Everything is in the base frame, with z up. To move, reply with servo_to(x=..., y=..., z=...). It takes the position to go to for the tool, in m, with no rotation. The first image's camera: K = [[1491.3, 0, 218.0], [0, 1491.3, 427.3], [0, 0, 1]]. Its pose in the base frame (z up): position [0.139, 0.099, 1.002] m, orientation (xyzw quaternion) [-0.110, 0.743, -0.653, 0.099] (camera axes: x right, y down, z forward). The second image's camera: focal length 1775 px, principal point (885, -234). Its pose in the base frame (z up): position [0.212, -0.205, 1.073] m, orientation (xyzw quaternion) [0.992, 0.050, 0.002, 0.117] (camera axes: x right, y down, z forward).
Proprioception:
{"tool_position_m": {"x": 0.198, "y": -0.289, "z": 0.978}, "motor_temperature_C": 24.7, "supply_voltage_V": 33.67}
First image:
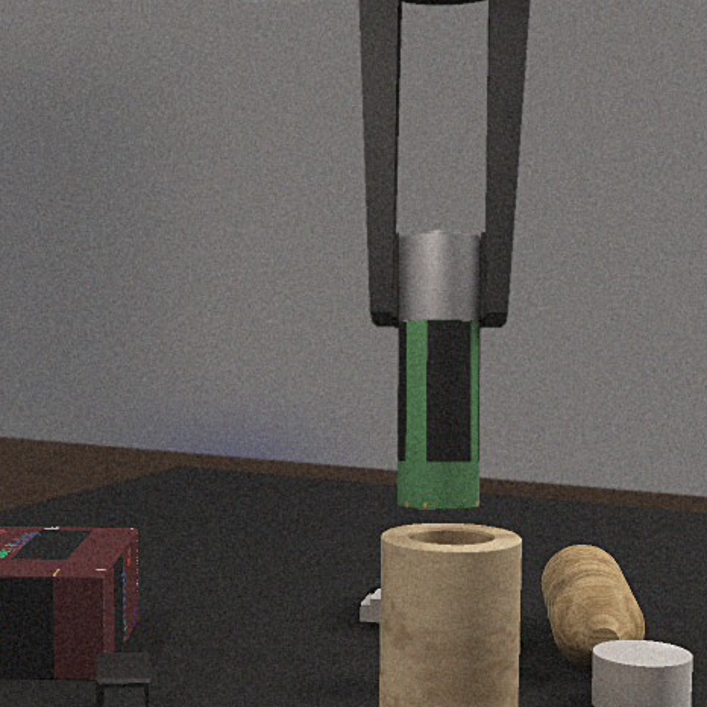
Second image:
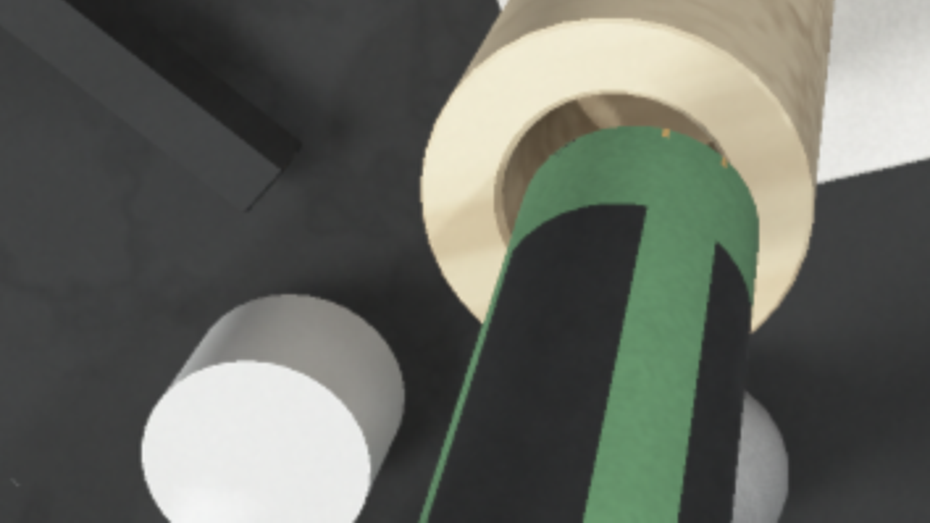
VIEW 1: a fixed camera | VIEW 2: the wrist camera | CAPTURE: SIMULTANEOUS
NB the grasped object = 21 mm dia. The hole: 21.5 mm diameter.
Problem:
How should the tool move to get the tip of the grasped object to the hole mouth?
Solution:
servo_to(x=0.195, y=-0.291, z=0.970)
